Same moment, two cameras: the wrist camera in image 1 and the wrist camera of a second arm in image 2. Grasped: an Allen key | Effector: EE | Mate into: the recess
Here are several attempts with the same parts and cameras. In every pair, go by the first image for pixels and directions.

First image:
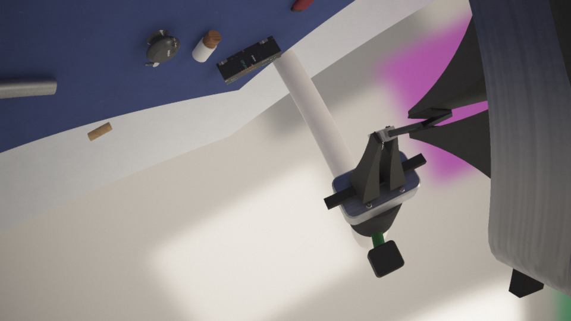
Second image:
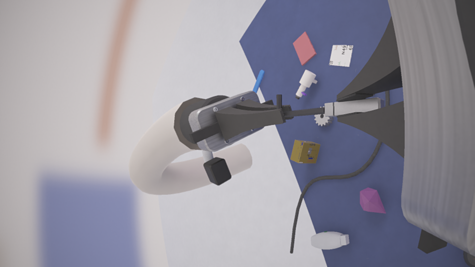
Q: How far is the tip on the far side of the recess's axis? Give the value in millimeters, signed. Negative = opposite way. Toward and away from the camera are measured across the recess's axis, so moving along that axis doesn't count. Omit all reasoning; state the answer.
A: 0.1
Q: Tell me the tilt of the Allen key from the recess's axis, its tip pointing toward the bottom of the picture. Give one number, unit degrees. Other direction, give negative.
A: 0
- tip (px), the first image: (392, 133)
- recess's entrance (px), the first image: (390, 133)

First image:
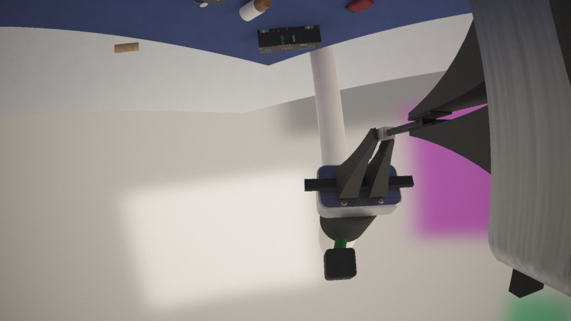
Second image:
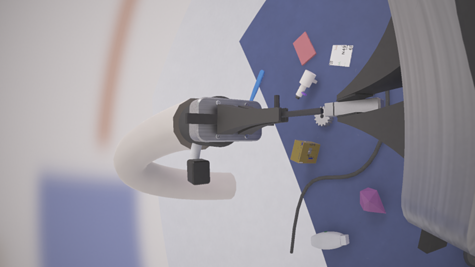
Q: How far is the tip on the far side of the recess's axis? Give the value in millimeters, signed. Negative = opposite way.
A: 0.0
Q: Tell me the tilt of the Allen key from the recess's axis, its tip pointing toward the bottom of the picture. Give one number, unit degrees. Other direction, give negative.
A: 0
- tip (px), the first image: (391, 131)
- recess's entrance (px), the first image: (389, 132)

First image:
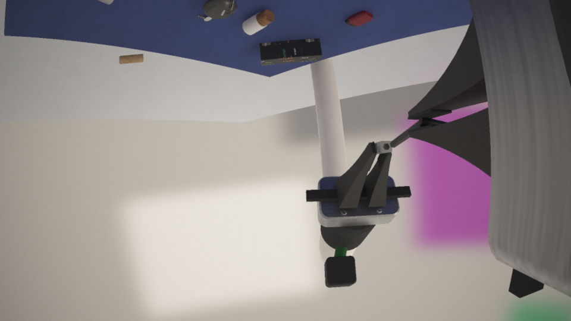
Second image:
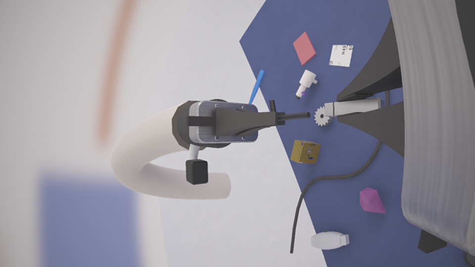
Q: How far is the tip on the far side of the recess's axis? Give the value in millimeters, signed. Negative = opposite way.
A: -1.8
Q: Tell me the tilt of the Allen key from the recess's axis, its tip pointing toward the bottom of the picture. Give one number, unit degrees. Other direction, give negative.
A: 9
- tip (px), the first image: (392, 144)
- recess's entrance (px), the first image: (386, 146)
